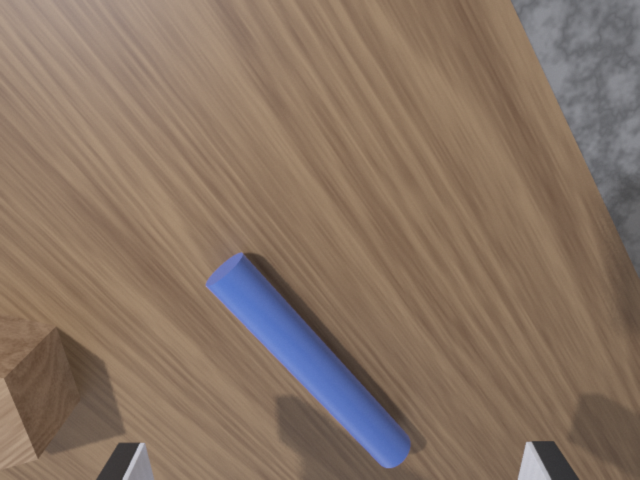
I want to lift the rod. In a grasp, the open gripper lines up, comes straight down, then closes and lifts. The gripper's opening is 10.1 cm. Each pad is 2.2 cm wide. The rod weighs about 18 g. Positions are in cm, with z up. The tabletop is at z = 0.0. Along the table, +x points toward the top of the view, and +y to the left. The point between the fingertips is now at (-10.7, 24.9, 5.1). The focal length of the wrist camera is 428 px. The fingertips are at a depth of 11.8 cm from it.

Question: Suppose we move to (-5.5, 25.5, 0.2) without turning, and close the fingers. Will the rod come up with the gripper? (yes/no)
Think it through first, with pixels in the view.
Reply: Open fingertips: (166, 231) and (470, 226)
Their height above the table: 0.2 cm
Way in: clear.
The fingers overlap it by 1.3 cm from their tips.
They only catch its edge, so the first finger pushes it aside.
Answer: no

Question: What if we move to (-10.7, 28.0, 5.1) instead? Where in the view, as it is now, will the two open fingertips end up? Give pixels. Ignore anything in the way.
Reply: (40, 469) and (403, 469)

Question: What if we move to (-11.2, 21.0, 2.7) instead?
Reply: (297, 418) and (603, 417)
